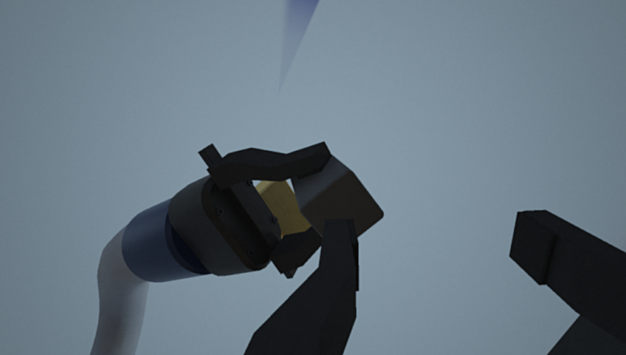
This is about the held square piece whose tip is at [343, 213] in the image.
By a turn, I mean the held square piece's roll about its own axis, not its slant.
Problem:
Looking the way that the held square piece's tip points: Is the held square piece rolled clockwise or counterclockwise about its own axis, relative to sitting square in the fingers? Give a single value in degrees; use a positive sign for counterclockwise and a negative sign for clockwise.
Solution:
-8.4
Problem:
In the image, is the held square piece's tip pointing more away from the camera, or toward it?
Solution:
Toward
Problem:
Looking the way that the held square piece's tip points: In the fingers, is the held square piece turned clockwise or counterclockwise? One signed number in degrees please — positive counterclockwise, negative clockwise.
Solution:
-8.4
